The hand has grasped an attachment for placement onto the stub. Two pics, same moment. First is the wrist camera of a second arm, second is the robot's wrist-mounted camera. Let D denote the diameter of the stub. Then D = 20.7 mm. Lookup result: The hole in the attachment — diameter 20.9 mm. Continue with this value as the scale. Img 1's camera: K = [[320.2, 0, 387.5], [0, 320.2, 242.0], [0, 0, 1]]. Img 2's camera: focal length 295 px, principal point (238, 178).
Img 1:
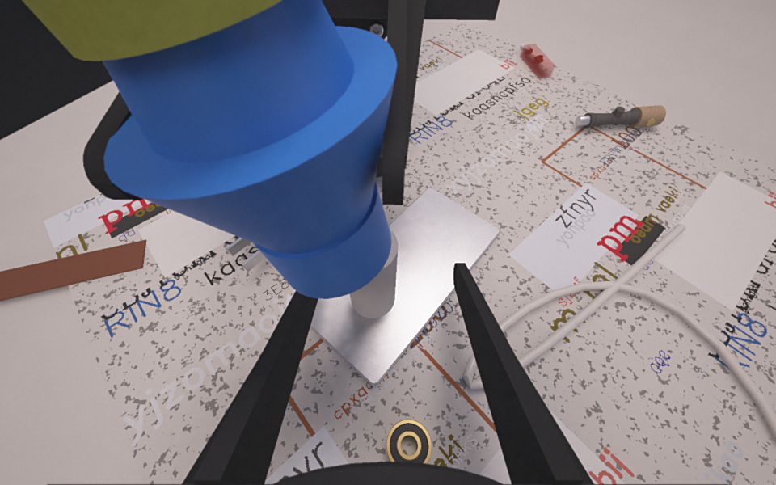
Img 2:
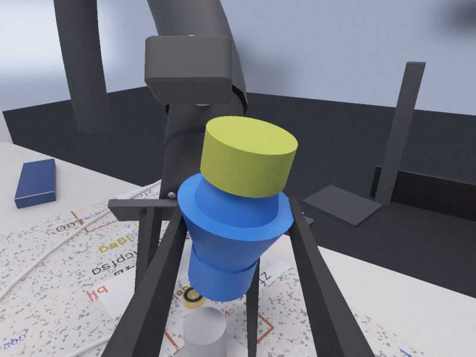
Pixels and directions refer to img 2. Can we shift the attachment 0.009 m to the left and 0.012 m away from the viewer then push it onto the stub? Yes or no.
No. That move goes the wrong way. Swing the attachment's tail end 10° to the left and 6° away from the viewer, pivoting on its bottom. Shift the attachment 0.009 m to the left and 0.012 m toward the viewer. Then push it straight on.
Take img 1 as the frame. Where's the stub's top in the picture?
(368, 245)
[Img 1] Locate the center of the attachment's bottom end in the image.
(336, 248)
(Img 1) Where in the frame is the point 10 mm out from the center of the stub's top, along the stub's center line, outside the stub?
(366, 229)
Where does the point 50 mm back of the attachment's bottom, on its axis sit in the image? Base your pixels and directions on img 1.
(234, 59)
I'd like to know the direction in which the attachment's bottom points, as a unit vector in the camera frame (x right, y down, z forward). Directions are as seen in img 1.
[0.18, 0.59, 0.79]
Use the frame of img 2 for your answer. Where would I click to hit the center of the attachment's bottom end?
(220, 274)
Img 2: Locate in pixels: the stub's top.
(204, 324)
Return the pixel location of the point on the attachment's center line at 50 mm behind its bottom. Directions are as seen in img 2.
(239, 189)
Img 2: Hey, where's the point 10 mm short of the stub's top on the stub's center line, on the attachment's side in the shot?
(203, 309)
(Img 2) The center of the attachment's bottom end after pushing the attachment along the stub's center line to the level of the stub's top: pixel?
(220, 302)
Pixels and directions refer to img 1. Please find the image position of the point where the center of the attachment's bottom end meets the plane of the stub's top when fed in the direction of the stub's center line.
(344, 278)
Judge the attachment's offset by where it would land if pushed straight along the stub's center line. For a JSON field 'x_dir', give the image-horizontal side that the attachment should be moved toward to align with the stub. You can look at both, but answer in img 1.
right
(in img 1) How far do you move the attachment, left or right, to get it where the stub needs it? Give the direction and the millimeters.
10 mm right
